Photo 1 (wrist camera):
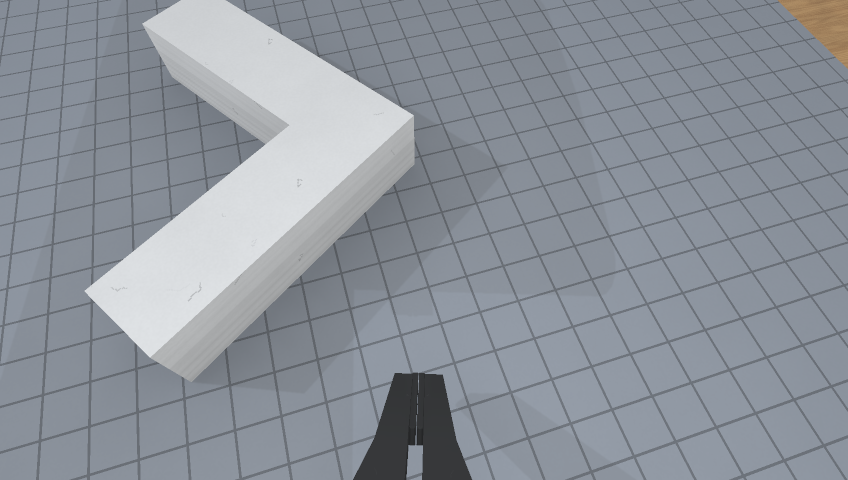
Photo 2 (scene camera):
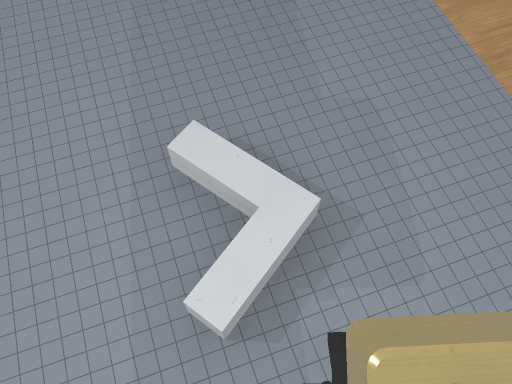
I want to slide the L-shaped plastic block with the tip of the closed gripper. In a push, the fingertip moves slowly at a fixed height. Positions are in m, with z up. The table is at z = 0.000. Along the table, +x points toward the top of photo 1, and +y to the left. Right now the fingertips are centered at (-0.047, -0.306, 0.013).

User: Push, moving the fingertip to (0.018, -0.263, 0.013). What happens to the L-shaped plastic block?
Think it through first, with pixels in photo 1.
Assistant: The push goes from (418, 380) to (284, 174).
In photo 1, it goes mostly up.
The center of mass is at (265, 150).
The push's line passes through the center of mass.
Pushing up, through the center of mass, slides it with almost no turn.
Answer: It slides along with almost no turn.
